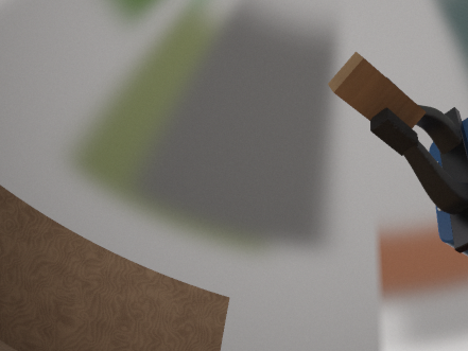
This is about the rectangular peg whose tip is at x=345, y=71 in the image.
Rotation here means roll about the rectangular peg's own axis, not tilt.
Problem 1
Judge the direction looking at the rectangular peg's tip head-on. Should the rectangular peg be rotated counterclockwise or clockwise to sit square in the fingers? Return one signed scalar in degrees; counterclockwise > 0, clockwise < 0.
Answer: -24
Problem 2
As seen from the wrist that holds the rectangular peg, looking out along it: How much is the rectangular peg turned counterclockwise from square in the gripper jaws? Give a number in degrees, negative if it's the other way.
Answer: -24
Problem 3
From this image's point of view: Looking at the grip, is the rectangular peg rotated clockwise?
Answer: no
